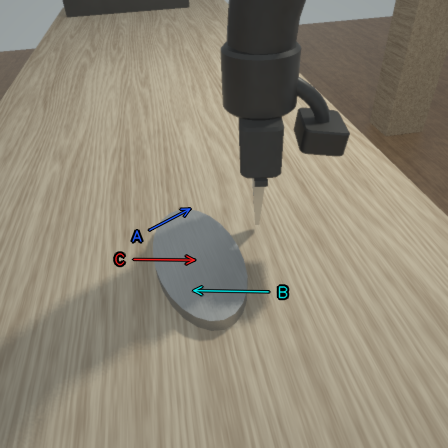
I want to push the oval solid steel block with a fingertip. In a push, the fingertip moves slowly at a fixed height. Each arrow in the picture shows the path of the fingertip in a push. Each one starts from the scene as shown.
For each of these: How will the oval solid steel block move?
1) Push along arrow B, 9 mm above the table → It slides, and turns clockwise by about 25° (seen from above).
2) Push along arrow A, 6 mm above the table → It slides, and turns clockwise by about 10° (seen from above).
